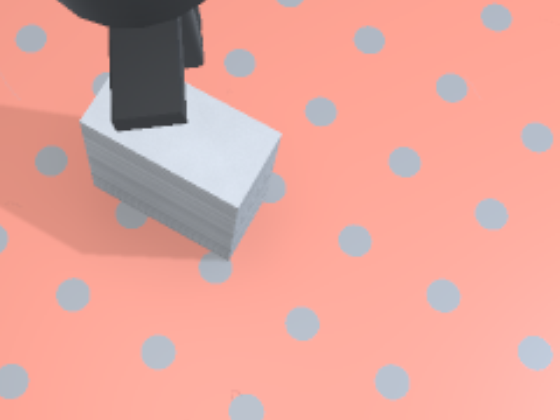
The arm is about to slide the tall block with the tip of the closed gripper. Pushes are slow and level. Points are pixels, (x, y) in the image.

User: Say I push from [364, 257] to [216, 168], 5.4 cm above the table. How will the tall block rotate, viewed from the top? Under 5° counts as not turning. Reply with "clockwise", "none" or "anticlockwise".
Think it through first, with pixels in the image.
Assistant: In the image, it goes mostly left.
The center of mass is at [180, 161]. Projected to the push's height, it's at [180, 146].
The push's line passes through the center of mass.
Pushing left, through the center of mass, slides it with almost no turn.
Answer: none
